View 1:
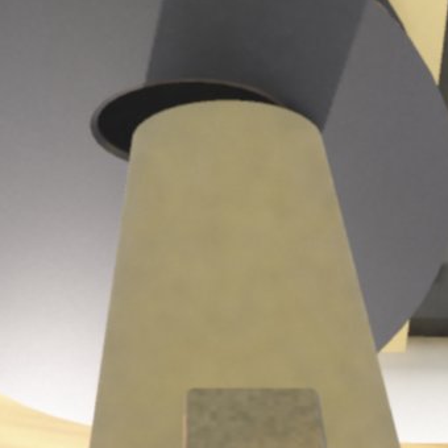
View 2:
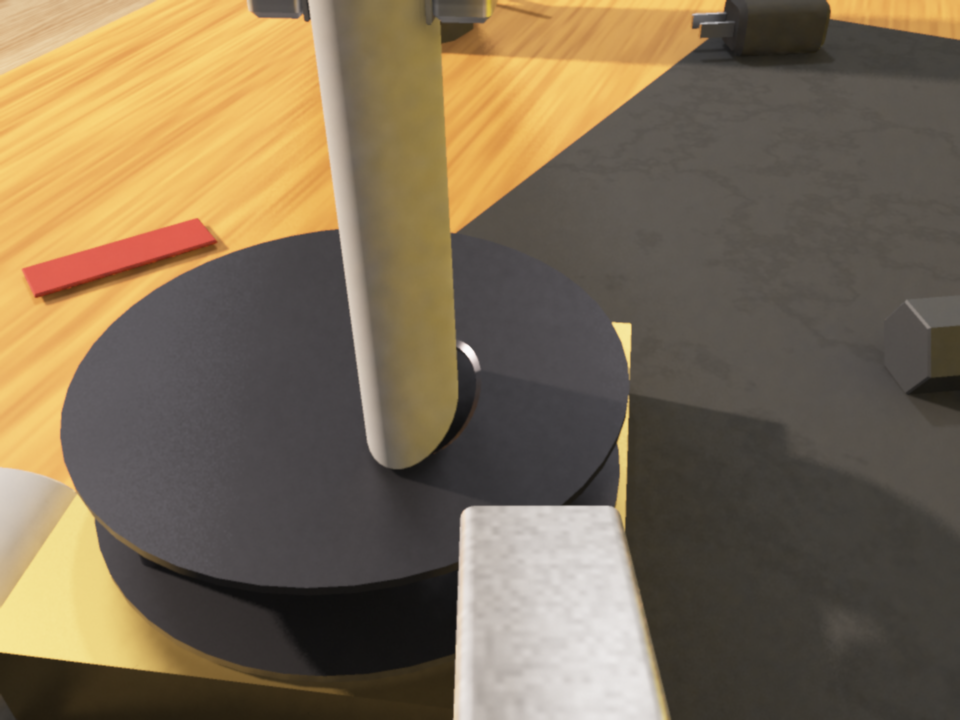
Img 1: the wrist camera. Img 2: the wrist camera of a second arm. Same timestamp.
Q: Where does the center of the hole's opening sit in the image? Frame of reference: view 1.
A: (191, 126)

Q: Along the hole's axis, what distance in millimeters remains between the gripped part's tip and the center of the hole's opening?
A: 0.2 mm

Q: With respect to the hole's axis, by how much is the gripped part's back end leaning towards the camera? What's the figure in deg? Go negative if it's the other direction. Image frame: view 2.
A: 0

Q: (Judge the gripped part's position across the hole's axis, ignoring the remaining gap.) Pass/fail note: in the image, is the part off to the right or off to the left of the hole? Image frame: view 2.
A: Off to the left

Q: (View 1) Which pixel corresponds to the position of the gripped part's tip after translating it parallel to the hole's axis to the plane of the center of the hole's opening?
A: (226, 137)

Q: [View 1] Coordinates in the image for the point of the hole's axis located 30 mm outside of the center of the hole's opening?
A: (190, 235)

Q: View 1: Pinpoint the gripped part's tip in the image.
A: (226, 137)

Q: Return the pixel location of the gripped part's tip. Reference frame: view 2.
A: (413, 411)

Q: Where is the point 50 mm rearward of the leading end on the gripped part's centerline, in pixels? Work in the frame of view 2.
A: (389, 142)

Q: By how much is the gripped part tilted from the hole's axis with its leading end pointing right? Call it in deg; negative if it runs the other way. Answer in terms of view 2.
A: 0

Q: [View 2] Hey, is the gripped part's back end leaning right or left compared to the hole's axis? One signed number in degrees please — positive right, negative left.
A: 0

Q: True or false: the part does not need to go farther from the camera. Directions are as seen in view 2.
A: False

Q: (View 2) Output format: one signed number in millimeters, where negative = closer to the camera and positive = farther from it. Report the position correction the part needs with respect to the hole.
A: 5.1

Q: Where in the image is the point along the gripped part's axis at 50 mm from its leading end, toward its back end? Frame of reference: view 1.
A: (239, 360)

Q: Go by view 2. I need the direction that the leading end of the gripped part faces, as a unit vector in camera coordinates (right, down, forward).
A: [0.02, 0.79, 0.61]

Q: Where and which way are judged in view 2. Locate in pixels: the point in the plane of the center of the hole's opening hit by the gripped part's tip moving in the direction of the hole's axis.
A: (413, 412)

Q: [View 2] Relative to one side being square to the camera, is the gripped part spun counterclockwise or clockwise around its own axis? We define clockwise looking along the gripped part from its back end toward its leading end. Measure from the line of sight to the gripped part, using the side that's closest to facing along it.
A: Clockwise

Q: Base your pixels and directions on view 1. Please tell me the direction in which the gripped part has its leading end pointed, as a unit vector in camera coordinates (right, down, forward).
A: [0.00, -0.41, 0.91]

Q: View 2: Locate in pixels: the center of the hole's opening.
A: (431, 392)

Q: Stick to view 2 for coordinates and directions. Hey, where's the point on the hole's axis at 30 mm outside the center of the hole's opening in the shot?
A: (422, 247)
